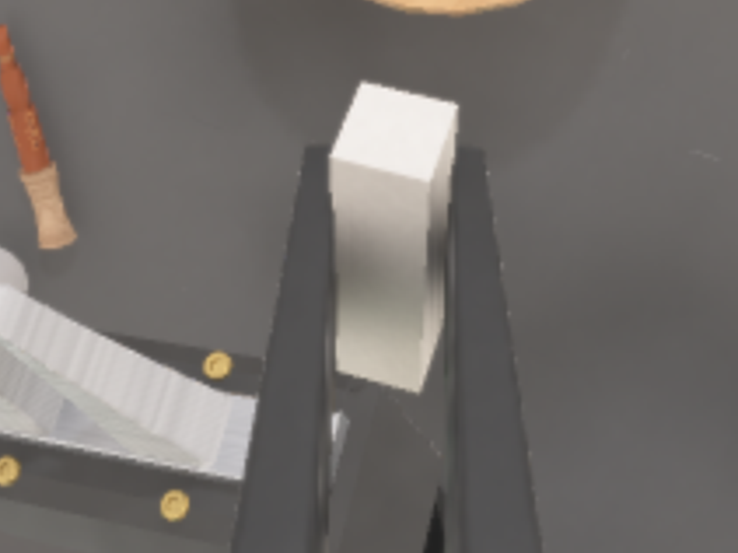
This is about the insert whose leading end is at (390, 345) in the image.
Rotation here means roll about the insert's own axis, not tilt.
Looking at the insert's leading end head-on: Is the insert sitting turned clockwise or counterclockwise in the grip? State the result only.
Counterclockwise
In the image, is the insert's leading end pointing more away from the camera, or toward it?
Away
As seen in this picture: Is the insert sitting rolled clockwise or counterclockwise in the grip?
Clockwise
